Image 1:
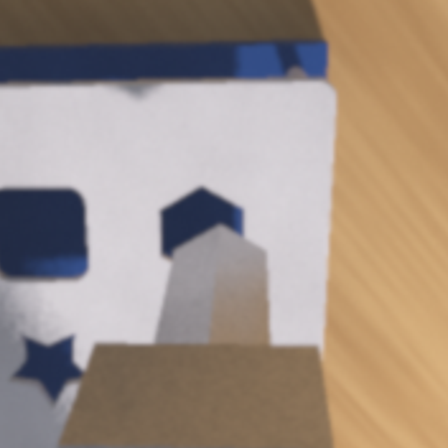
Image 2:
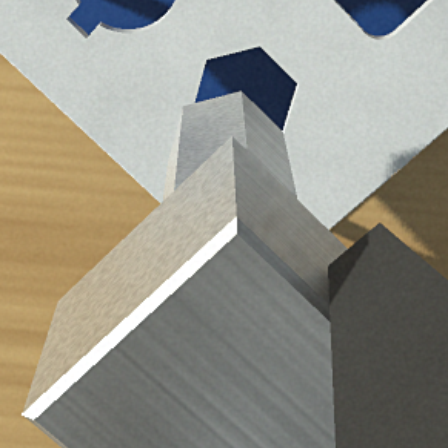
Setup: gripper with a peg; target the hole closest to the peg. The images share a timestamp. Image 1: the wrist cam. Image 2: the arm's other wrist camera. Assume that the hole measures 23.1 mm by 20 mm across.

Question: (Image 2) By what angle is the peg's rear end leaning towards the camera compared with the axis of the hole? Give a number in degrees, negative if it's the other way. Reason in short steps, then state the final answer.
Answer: If it were straight, the peg would be seen about 18° from end-on
It's seen about 16° from end-on
Its rear end leans 18 - 16 = 2° towards the camera, so its tip points away from the camera
So: 2

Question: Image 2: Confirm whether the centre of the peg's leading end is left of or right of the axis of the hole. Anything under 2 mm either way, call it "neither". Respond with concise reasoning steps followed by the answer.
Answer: Tip at x=225, y=147, hole at x=245, y=98
Gap along the axis ≈ 27.0 mm
Pushed straight in, it lands at x=229, y=107
Its miss has a component of 14.8 px left
Scale that way ≈ 4.74 px/mm
Offset = 14.8 / 4.74 = 3.1 mm
So: left

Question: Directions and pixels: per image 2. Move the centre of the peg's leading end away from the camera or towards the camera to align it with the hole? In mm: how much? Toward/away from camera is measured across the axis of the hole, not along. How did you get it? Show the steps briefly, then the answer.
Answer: Image 2: tip at x=225, y=147, hole at x=245, y=98
Image 1: tip at x=220, y=275, hole at x=201, y=233
Let g be the gap along the axis, d the offset away from image 2's camera, and s the offset to the right in image 2
s ≈ -3.1 mm
In image 2 it looks 9.5 mm out along the axis: 0.27 g + 0.96 d + 0.02 s = 9.5
In image 1 it looks 9.1 mm out along the axis: 0.3 g - 0.61 d - 0.73 s = 9.1
Solving: g = 27.4 mm, d = 2.3 mm
So: towards, 2.3 mm

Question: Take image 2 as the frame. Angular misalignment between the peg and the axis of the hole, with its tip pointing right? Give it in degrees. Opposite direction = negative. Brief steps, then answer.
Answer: Tip at x=225, y=147
50 mm back along its center line: x=228, y=242
If it were straight, that would be at x=214, y=253
The difference has a component of 13.3 px right
At about 6.77 px/mm, that's 13.3 / 6.77 = 2.0 mm
Its rear end leans asin(2.0 / 50) = 2° that way, so its tip points left
So: -2
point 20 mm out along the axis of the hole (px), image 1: x=202, y=261
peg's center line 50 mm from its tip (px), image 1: x=211, y=378
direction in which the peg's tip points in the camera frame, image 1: [0.08, -0.45, 0.89]
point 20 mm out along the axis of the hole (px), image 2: x=243, y=126
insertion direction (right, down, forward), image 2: [0.05, -0.39, 0.92]
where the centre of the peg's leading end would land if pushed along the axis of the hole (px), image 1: x=217, y=236
